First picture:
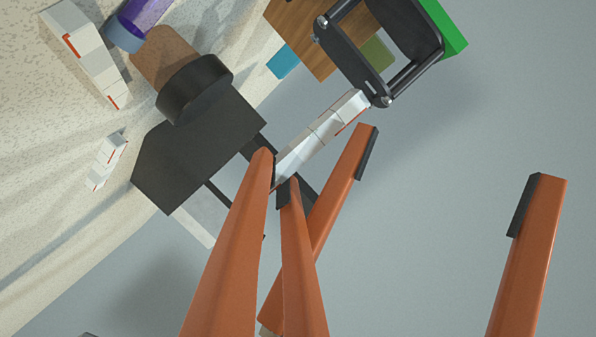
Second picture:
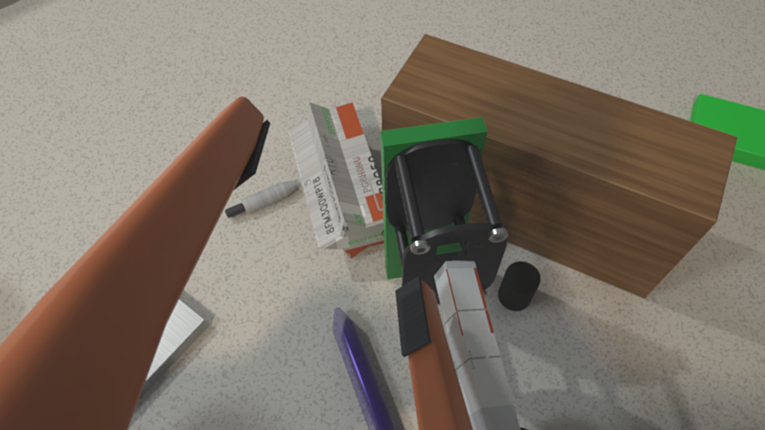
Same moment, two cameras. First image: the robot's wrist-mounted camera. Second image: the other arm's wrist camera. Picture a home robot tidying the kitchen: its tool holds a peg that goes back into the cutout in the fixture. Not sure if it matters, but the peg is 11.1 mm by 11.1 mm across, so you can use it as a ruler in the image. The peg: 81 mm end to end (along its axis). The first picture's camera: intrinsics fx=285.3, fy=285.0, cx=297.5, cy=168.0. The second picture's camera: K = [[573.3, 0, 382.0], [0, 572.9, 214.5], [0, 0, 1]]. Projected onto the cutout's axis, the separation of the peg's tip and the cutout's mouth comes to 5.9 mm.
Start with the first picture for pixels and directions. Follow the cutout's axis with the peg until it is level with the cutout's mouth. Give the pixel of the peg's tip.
(369, 88)
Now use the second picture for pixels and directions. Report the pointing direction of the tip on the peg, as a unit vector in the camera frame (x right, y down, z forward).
[-0.16, -0.85, 0.50]
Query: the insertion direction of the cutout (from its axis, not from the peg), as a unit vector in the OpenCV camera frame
[-0.16, -0.84, 0.52]
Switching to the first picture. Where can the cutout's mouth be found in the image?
(370, 90)
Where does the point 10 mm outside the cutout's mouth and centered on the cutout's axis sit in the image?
(357, 102)
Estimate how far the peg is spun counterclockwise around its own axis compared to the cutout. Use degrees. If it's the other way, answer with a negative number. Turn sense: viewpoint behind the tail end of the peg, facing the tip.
-17
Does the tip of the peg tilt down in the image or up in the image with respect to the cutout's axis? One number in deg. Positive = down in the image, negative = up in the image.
1
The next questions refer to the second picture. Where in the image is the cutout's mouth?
(452, 251)
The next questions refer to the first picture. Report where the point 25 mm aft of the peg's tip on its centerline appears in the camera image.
(328, 125)
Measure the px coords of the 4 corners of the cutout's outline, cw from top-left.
(360, 83), (366, 80), (380, 96), (373, 98)
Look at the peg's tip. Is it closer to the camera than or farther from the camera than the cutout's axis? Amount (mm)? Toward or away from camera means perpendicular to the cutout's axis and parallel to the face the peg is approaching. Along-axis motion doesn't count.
0.8 mm closer
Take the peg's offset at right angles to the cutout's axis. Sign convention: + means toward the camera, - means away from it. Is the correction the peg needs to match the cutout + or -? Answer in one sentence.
The correction is -.
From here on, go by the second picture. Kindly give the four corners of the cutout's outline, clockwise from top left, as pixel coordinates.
(437, 246), (469, 241), (466, 256), (435, 261)
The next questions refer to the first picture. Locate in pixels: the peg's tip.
(361, 95)
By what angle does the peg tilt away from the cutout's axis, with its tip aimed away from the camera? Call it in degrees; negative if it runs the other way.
0
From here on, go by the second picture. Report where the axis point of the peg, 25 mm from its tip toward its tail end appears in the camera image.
(470, 335)
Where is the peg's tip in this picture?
(453, 267)
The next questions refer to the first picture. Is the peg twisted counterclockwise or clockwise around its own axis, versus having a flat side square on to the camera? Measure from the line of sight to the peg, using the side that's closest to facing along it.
clockwise
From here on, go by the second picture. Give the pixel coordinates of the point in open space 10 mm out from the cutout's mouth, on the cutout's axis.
(458, 276)
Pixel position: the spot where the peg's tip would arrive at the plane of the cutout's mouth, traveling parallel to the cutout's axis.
(450, 252)
